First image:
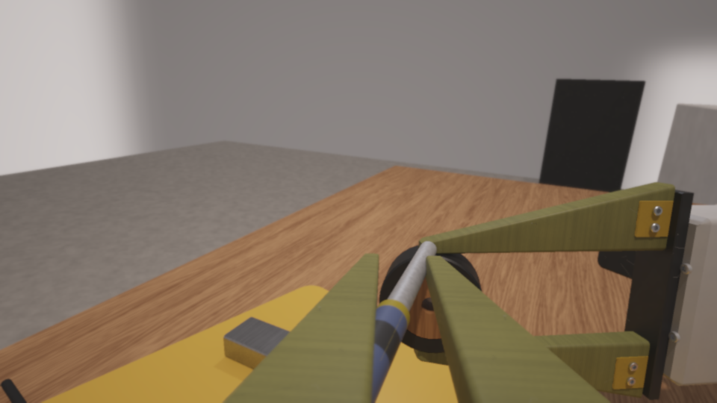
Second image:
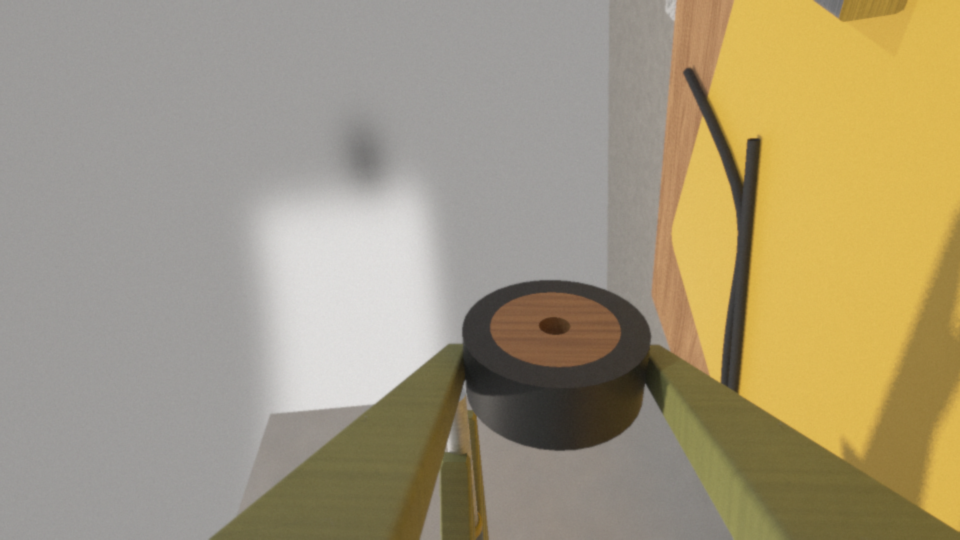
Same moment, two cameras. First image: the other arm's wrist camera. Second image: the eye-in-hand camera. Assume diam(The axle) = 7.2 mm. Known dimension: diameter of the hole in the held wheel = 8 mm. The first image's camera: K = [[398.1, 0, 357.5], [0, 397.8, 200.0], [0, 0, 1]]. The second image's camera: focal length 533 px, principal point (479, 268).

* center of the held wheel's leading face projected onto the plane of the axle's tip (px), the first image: (428, 310)
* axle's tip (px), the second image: (453, 393)
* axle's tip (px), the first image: (428, 249)
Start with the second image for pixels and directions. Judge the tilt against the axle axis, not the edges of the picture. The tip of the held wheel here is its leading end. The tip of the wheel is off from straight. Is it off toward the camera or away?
toward
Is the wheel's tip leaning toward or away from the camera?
It's leaning toward the camera.
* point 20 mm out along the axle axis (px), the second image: (446, 340)
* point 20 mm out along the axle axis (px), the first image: (434, 237)
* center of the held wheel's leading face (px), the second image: (552, 385)
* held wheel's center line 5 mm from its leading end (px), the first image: (430, 301)
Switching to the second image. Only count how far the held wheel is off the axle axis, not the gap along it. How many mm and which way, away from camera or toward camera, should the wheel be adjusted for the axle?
3.3 mm away from the camera.
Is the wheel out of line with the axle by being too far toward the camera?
Yes
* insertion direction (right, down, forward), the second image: [0.05, 0.82, 0.57]
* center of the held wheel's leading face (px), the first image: (430, 305)
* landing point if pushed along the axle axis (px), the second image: (552, 398)
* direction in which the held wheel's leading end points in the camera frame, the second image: [0.04, 0.88, 0.48]
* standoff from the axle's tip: 0.0052 m
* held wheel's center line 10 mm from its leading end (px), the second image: (553, 356)
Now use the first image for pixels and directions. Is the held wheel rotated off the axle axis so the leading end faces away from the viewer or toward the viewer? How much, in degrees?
2.2° toward
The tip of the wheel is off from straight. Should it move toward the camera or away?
away
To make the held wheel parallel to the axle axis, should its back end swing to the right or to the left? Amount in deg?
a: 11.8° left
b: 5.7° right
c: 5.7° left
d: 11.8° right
b
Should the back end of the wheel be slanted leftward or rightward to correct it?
It should be slanted rightward.
